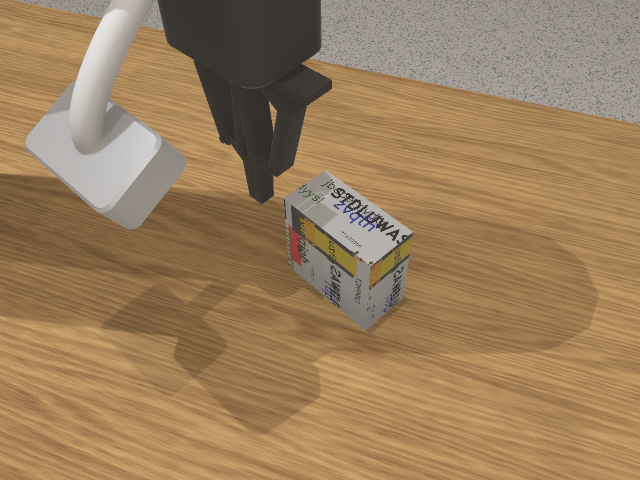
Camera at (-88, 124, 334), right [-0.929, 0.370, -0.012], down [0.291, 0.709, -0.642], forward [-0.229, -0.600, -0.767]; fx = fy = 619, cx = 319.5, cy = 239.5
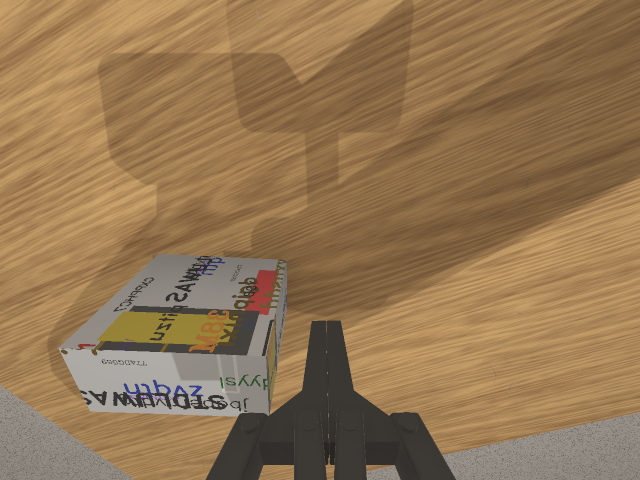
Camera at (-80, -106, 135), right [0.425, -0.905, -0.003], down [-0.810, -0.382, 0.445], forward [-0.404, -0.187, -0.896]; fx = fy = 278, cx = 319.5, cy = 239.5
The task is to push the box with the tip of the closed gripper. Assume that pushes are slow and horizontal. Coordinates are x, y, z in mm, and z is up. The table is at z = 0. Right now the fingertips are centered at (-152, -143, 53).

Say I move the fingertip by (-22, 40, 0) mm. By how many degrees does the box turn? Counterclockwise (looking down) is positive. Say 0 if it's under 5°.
13
